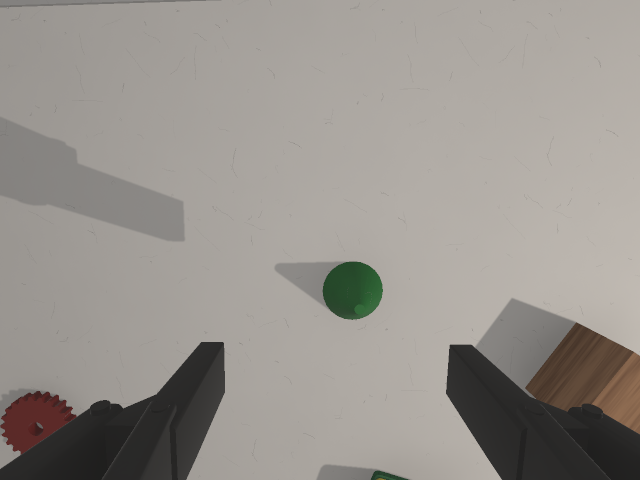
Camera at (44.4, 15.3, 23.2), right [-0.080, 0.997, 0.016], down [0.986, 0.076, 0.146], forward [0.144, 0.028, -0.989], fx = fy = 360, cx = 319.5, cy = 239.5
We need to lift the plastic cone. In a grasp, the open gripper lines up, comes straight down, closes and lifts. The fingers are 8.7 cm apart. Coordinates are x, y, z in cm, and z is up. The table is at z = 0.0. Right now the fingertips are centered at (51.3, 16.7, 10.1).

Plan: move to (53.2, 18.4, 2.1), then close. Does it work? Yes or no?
No

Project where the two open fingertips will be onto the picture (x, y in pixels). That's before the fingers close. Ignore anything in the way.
(282, 333) and (423, 335)

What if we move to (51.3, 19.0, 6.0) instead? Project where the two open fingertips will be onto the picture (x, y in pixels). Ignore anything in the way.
(289, 330) and (461, 331)

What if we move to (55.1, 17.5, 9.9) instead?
(241, 452) and (452, 453)

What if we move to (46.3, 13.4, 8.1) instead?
(161, 227) and (367, 230)

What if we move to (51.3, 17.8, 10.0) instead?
(251, 368) and (472, 370)

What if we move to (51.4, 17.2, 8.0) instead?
(245, 348) and (440, 349)

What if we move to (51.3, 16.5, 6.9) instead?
(235, 333) and (417, 335)

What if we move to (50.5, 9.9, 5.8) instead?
(108, 300) and (283, 302)
